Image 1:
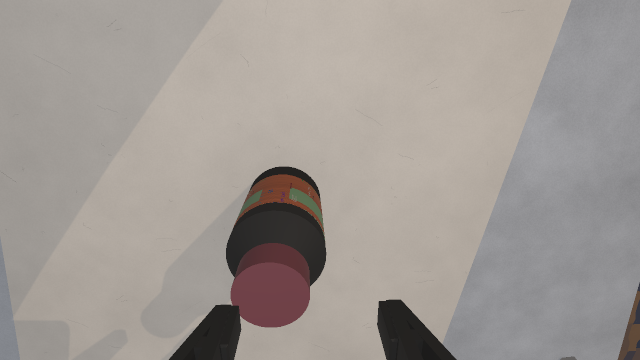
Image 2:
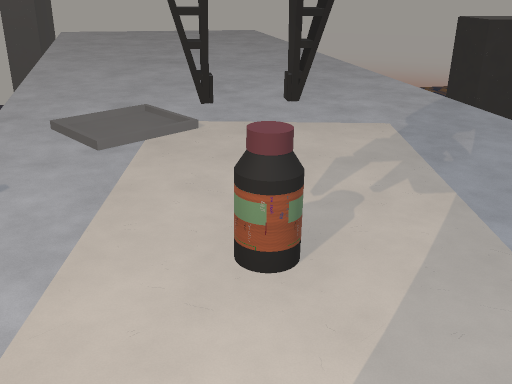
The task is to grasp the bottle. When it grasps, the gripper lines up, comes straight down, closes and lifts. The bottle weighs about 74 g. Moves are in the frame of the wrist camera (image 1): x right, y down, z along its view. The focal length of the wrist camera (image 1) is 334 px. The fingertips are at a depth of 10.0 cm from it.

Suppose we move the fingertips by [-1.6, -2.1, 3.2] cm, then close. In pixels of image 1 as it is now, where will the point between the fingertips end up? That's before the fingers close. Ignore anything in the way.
[271, 229]

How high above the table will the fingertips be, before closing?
6.6 cm

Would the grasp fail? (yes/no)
yes
